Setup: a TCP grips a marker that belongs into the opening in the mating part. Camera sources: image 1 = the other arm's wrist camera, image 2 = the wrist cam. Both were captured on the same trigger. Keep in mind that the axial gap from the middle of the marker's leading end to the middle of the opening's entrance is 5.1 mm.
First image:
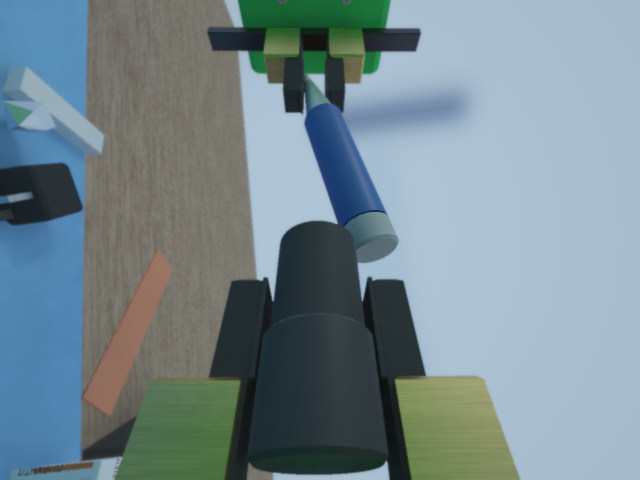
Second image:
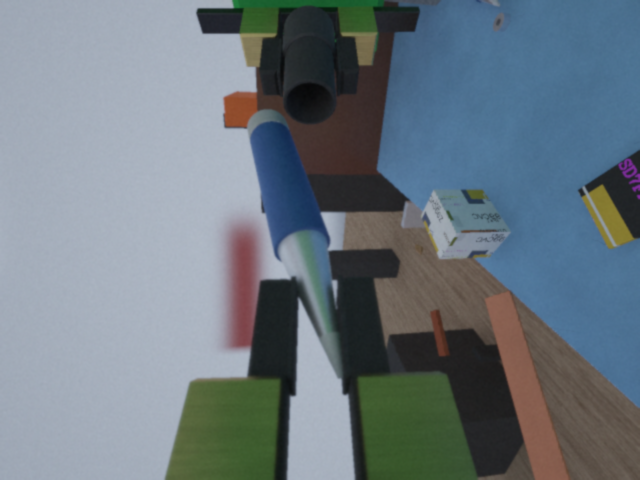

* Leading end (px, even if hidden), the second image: (267, 127)
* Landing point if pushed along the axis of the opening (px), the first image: (376, 263)
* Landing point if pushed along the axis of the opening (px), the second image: (267, 119)
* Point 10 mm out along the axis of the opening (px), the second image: (310, 119)

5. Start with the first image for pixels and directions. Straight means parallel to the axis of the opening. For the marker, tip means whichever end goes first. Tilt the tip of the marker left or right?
Left

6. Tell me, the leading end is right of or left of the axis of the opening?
Right
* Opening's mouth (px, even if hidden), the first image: (317, 246)
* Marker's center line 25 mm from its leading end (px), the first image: (353, 196)
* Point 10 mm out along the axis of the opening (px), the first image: (317, 224)
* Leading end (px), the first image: (374, 251)
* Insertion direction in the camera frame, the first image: [0.01, 0.72, -0.70]
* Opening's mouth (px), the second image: (309, 104)
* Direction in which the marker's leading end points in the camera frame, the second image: [-0.26, -0.74, 0.62]

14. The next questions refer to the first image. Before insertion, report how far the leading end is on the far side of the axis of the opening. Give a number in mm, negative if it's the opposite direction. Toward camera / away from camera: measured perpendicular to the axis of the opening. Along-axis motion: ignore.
+11

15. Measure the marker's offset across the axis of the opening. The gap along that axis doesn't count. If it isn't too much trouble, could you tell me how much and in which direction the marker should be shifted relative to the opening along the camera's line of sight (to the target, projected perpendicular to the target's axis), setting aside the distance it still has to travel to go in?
11 mm toward the camera
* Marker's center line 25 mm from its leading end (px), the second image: (276, 159)
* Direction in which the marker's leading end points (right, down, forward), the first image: [0.24, 0.82, -0.52]

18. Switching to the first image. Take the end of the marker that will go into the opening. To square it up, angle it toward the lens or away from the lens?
Toward the lens

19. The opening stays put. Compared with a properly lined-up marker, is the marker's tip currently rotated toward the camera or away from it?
The tip is rotated 13.5° away from the camera.
